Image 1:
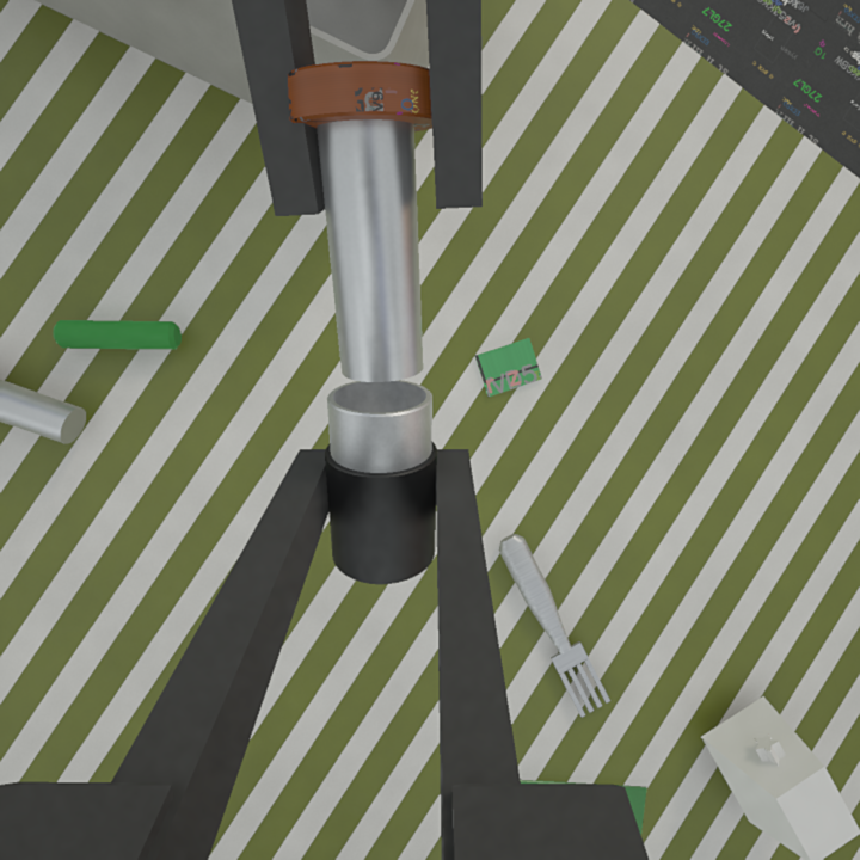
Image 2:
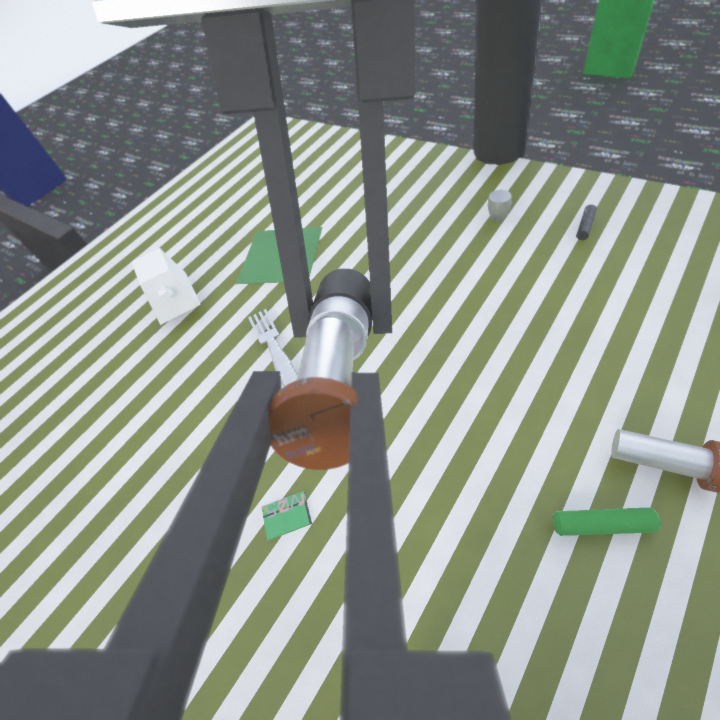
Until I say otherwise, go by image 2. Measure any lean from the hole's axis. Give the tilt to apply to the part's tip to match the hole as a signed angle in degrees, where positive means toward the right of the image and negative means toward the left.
+2.8°
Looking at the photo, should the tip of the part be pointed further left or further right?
It should be pointed further right.
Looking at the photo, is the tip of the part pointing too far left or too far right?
It's pointing too far left.
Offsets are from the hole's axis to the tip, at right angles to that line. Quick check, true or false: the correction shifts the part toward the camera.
False
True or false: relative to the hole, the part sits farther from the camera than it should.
False
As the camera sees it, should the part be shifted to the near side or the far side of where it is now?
the far side
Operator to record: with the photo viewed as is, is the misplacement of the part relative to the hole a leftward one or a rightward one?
Leftward
